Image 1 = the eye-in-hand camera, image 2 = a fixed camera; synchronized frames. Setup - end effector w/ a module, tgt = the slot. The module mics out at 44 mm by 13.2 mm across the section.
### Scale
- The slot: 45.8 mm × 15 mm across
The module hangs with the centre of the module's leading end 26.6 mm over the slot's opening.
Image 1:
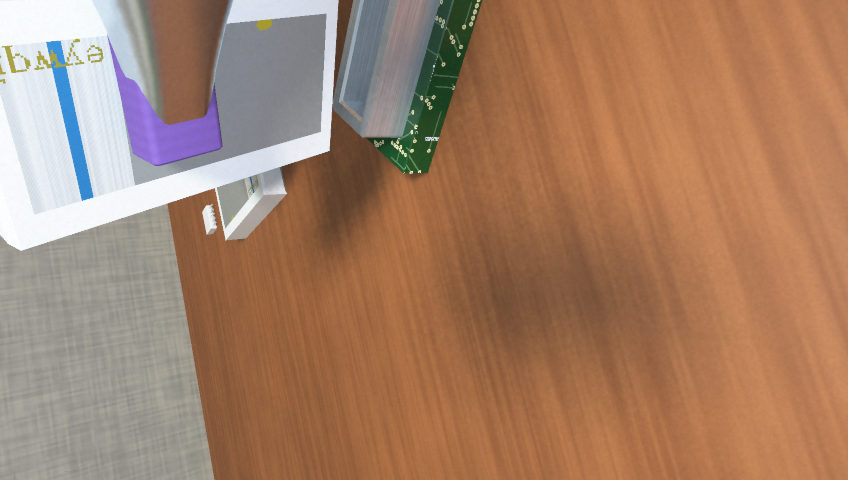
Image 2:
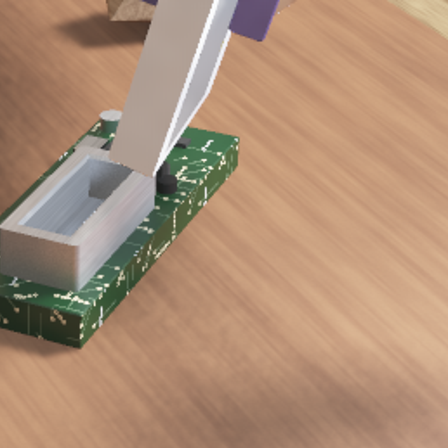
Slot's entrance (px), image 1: (364, 42)
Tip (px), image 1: (320, 65)
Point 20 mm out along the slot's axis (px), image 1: (307, 35)
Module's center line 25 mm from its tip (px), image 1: (241, 80)
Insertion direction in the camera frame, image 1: [0.81, -0.10, 0.58]
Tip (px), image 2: (158, 128)
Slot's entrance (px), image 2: (79, 193)
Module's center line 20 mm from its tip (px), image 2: (177, 71)
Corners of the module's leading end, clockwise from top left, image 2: (168, 81), (202, 96), (148, 176), (112, 160)
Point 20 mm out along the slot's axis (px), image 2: (81, 131)
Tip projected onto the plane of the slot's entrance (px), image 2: (154, 212)
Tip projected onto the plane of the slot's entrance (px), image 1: (402, 73)
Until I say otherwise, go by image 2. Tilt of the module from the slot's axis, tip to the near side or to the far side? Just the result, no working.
Far side
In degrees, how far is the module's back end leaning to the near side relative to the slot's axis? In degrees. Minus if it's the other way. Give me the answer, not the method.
+13
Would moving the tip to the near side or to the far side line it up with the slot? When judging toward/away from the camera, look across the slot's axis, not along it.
Far side
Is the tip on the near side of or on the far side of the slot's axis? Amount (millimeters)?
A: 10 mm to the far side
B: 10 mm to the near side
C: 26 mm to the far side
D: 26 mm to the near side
B
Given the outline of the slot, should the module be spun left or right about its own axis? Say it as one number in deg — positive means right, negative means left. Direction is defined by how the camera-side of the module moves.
-3
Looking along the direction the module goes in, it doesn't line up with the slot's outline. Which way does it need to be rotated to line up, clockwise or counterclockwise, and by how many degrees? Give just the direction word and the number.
clockwise 3
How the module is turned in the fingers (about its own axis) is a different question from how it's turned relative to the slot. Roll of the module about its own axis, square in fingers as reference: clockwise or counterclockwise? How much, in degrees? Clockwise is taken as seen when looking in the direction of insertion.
Clockwise, 7°
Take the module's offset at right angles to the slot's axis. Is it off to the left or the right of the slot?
right
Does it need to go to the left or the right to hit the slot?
left
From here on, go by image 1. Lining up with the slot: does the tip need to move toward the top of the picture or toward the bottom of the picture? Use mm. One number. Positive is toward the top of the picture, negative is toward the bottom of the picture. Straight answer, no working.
+8
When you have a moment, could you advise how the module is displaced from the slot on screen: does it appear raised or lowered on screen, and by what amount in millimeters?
Lowered, 8 mm
